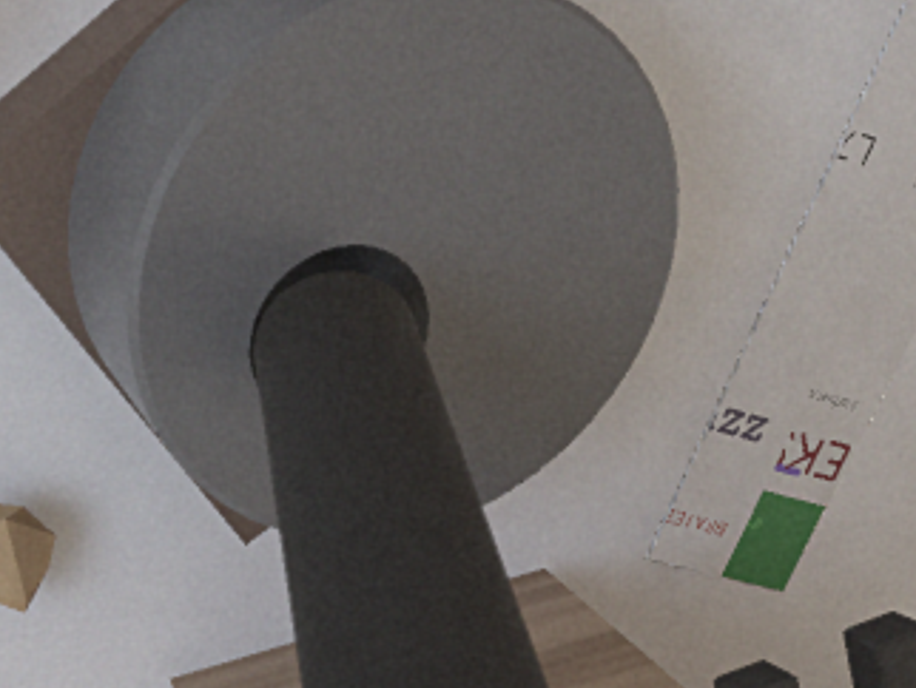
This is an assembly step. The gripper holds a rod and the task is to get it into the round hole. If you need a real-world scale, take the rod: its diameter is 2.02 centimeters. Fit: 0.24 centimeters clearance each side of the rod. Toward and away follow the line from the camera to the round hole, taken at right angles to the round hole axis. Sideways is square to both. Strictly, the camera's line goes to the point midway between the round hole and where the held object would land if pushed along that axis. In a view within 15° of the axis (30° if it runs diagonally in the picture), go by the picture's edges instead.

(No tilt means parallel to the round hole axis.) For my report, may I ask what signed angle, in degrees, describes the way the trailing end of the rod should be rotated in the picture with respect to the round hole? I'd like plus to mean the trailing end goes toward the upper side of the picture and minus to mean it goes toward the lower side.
+14°

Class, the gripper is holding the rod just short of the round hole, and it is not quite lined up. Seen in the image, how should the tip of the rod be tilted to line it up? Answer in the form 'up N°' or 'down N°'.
down 14°

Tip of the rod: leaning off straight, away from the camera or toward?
Away

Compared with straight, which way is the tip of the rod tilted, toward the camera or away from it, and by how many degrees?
Away from the camera, 9°

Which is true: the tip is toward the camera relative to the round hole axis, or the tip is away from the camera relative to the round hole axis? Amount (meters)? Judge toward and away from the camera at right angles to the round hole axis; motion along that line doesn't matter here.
0.0044 m toward

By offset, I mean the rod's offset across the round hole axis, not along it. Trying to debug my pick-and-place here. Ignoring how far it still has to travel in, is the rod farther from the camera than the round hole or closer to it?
Closer
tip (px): (334, 346)
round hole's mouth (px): (339, 337)
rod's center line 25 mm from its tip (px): (358, 440)
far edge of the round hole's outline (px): (399, 389)
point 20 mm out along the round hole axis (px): (405, 393)
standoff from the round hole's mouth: 0.0077 m
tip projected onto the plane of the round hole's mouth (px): (311, 325)
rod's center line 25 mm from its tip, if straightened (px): (421, 423)
